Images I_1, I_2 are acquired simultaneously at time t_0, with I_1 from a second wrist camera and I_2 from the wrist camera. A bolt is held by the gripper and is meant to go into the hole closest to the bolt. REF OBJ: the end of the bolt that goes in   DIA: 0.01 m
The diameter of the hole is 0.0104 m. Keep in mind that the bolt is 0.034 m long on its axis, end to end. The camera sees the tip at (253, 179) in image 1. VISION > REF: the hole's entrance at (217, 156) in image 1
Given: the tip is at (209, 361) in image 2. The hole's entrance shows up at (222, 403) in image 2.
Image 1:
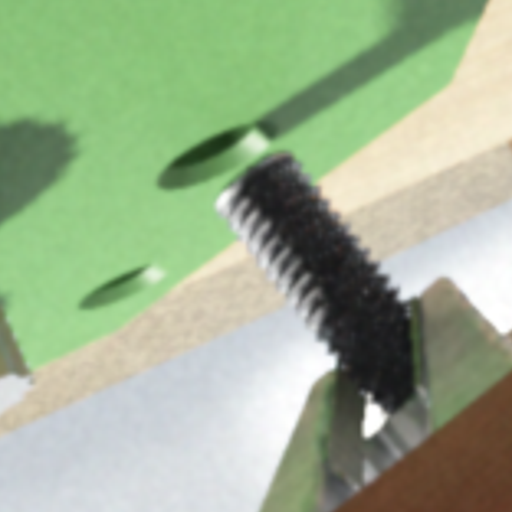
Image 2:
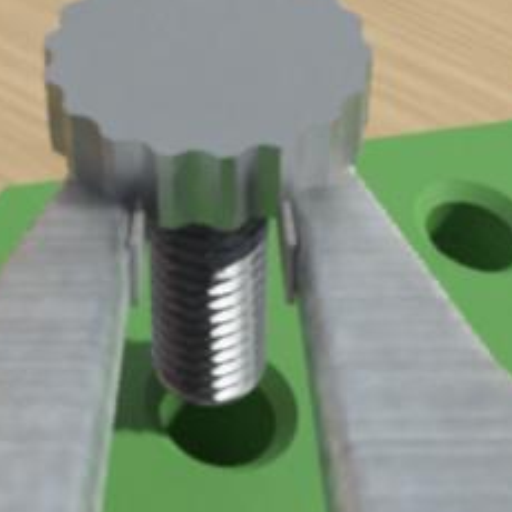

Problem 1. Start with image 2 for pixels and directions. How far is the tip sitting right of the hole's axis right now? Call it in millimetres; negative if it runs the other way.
-2.1
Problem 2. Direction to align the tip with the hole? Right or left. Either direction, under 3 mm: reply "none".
none
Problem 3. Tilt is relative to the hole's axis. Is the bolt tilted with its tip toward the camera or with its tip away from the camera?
It's tilted 3° with its tip away from the camera.
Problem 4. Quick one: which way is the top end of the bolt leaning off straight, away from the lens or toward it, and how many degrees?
Toward the lens, 3°
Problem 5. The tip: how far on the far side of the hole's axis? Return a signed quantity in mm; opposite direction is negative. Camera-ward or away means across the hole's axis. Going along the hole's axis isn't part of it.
0.9
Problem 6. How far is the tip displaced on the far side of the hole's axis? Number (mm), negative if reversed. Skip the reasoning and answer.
0.9
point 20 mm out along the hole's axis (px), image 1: (307, 333)
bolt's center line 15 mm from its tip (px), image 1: (343, 296)
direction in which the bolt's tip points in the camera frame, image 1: [-0.61, -0.75, 0.24]
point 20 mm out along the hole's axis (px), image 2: (269, 241)
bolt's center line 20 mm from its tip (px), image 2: (208, 191)
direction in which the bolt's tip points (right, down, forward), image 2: [0.00, 0.84, 0.54]
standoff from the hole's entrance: 3.6 mm
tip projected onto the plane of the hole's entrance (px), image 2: (201, 388)
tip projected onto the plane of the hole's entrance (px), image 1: (237, 149)
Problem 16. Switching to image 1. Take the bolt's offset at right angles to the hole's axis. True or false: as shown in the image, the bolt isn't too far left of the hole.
True
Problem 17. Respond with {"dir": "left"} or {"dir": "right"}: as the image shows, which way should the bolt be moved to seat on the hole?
{"dir": "left"}
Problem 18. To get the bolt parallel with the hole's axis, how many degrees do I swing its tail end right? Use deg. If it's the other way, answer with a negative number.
-10
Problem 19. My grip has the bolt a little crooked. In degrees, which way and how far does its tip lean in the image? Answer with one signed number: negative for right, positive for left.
10°
